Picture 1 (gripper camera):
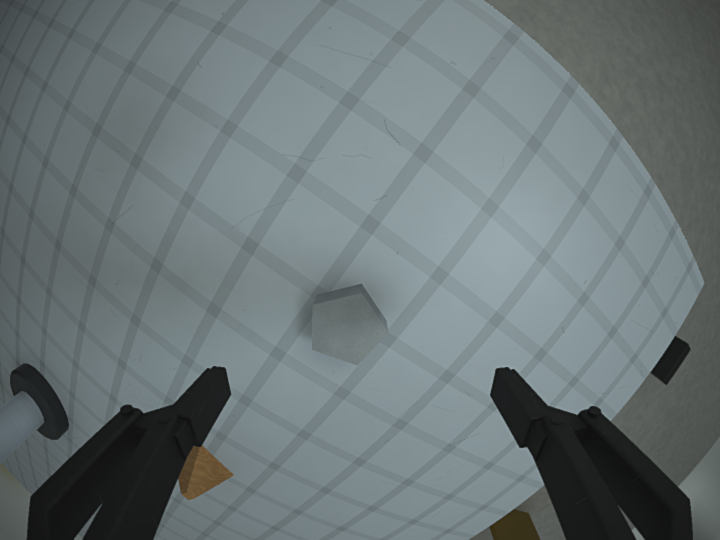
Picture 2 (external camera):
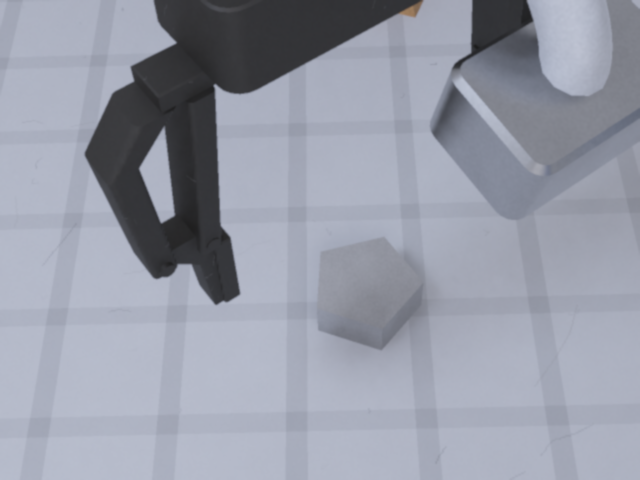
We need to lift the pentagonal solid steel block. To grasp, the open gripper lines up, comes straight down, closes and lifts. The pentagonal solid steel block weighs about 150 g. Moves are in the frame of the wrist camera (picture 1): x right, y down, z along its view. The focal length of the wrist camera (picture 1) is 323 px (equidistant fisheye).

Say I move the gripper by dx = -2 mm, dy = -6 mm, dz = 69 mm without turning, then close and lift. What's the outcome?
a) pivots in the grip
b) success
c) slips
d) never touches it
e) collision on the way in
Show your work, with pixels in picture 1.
Open fingertips: (270, 332) and (443, 333)
Their height above the table: 5 mm
Way in: clear.
The fingers overlap it by 11 mm from their tips.
Width at the pads: 37 mm
Once gripped, the pads press on it about 20° from head-on.
Weight: about 150 g
Center of mass: (346, 324), 7 mm horizontally from the middle of where it's gripped
The pads can hold that.
Answer: b

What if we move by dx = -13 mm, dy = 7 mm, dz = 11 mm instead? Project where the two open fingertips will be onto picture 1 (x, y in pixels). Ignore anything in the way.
(212, 386) and (451, 392)

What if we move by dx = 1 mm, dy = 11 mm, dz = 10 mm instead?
(242, 399) and (482, 399)

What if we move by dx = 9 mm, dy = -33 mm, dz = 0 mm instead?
(246, 295) and (518, 294)

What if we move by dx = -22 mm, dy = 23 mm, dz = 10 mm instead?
(197, 417) and (427, 429)
